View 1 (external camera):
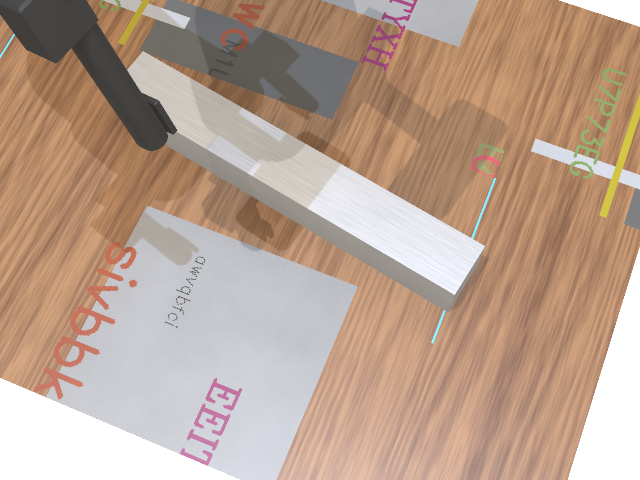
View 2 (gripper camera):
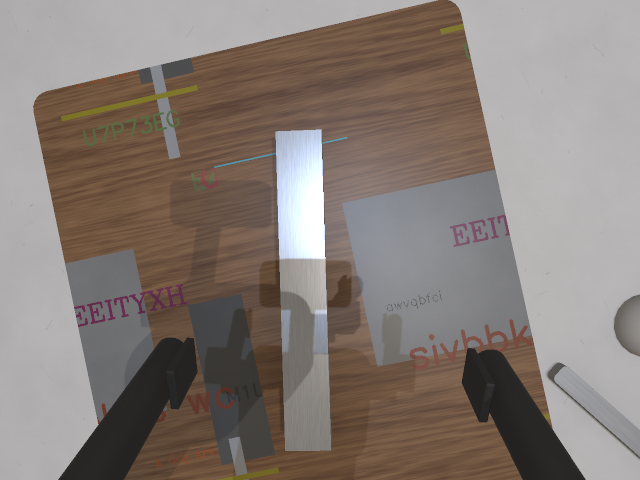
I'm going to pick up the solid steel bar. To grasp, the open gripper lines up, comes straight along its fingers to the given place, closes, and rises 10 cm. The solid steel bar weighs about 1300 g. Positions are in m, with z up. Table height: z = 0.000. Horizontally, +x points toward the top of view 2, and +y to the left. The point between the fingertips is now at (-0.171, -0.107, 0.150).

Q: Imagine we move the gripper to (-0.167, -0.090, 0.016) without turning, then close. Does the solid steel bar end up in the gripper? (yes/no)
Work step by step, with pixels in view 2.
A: Open fingertips: (241, 290) and (370, 294)
Their height above the table: 0.016 m
Way in: clear.
The fingers overlap it by 0.014 m from their tips.
Width at the pads: 0.030 m
Once gripped, the pads press on it head-on.
Weight: about 1300 g
Center of mass: (304, 287)
The pads can hold that.
Answer: yes

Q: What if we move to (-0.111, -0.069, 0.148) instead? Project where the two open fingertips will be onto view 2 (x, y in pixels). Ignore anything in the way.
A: (87, 172) and (346, 178)

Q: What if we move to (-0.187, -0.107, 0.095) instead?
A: (236, 354) and (423, 362)

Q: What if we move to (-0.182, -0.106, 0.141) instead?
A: (203, 377) and (453, 388)

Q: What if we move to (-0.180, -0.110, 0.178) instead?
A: (168, 420) and (514, 435)

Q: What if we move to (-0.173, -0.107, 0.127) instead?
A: (216, 341) and (443, 349)

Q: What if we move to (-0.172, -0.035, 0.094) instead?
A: (88, 321) and (269, 327)
